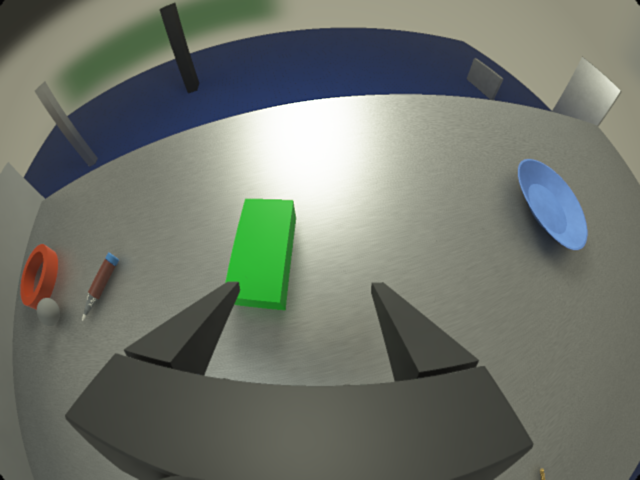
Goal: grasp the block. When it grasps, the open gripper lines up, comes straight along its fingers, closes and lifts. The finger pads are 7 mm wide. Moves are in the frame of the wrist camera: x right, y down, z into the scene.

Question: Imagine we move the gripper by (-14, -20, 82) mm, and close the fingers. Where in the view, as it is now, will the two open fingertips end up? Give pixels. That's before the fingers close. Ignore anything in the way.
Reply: (252, 248) and (337, 248)

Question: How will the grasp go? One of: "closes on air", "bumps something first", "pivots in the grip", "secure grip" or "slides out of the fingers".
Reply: bumps something first
